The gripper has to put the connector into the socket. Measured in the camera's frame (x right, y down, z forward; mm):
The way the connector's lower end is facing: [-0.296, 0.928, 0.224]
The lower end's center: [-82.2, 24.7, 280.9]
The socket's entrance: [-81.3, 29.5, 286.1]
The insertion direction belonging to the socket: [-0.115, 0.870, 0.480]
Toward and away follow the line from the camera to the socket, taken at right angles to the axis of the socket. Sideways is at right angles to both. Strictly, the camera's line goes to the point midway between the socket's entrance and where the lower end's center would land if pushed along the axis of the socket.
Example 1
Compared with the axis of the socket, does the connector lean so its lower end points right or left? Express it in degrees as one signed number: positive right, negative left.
-14

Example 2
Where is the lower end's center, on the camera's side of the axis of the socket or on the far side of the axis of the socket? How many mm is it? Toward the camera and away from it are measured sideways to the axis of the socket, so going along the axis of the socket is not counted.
1.8 mm to the camera's side

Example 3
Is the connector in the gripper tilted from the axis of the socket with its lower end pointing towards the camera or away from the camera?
towards

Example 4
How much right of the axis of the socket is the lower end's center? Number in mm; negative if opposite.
-2.2
